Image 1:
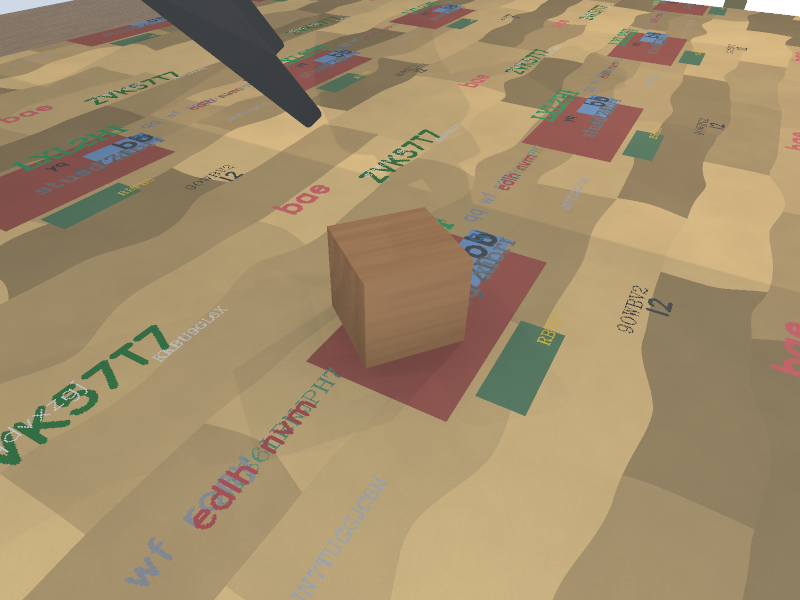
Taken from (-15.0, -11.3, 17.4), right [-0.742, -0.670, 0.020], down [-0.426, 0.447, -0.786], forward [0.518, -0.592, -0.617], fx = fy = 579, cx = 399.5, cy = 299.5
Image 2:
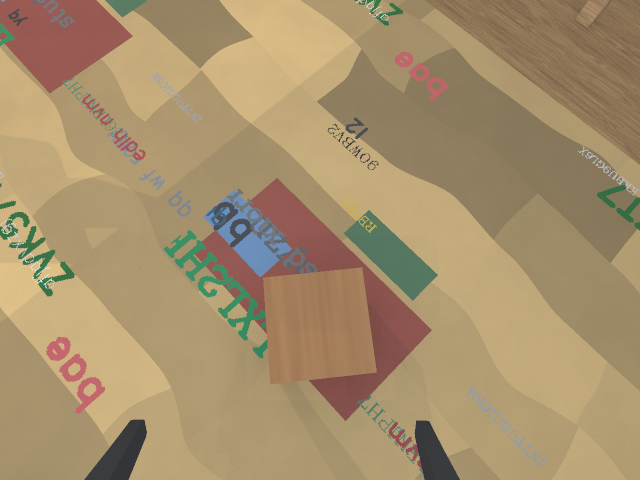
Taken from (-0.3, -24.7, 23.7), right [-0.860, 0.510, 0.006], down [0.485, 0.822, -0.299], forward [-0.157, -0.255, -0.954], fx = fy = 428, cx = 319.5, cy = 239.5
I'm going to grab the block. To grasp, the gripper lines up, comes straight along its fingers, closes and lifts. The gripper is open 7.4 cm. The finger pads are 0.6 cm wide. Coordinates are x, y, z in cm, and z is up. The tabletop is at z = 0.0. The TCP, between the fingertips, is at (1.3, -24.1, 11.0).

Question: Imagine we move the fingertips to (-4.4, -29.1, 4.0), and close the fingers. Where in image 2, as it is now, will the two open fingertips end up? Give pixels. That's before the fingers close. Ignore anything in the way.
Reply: (268, 246) and (422, 246)

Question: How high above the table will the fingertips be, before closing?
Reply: 4.0 cm

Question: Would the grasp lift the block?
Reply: No.

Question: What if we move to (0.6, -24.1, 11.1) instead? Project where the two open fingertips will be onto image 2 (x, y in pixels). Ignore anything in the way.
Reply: (169, 411) and (438, 412)

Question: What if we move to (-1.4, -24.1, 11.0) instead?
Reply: (234, 372) and (494, 373)
